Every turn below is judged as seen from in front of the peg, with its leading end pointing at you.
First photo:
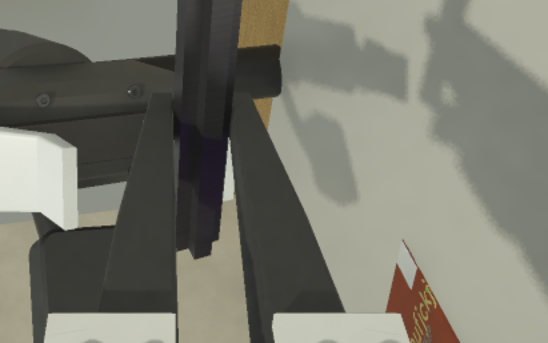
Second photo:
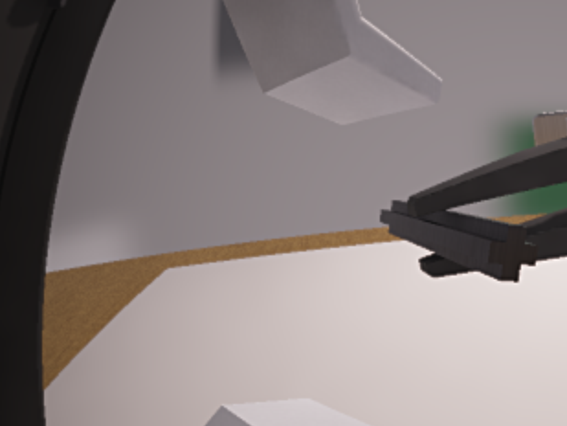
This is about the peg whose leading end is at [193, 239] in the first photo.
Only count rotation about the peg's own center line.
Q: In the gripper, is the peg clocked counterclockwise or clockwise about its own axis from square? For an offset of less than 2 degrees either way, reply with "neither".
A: Clockwise
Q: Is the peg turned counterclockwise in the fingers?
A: No
